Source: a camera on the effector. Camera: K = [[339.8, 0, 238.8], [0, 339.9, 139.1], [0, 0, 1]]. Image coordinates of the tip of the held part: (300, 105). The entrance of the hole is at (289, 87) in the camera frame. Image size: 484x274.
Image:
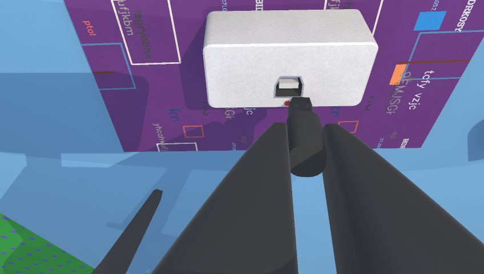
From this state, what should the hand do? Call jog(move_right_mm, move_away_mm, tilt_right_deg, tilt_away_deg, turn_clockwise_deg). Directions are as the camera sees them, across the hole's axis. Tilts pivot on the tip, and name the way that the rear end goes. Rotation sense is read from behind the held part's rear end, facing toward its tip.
jog(-2.5, -8.3, 2, 10, 1)
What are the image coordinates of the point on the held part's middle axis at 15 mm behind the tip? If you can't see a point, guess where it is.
(303, 131)
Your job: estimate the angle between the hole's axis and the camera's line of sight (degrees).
39
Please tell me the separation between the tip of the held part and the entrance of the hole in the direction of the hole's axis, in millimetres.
0.9
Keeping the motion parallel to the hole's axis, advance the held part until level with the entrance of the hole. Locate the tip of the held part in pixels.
(299, 104)
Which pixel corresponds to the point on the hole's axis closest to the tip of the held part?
(289, 88)
